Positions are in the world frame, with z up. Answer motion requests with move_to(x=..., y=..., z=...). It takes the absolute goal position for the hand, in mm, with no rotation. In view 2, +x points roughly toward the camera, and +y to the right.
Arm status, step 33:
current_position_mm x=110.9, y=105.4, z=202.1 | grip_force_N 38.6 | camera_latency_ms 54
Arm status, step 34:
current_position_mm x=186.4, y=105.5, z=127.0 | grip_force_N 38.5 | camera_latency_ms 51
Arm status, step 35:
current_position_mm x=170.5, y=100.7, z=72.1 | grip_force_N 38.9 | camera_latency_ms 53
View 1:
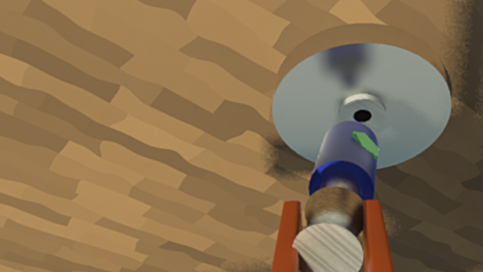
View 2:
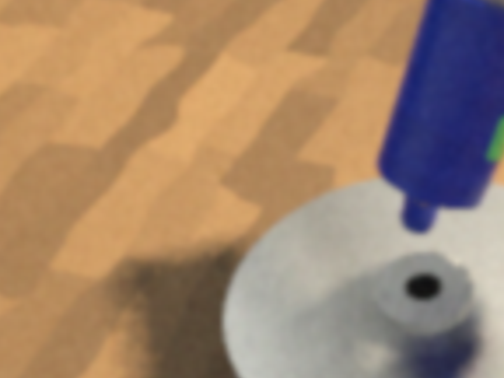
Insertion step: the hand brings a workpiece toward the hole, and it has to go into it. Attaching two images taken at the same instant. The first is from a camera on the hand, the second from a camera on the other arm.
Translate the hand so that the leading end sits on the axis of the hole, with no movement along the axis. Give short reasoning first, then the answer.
Now at x=170.5, y=100.7, z=72.1
Move by x=3.8, y=0.8, z=0.0
x: 170.5 + 3.8 = 174.3
y: 100.7 + 0.8 = 101.5
z: 72.1 + 0.0 = 72.1
Answer: move_to(x=174.3, y=101.5, z=72.1)

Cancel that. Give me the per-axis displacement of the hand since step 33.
x=59.6, y=-4.7, z=-130.0

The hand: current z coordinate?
72.1
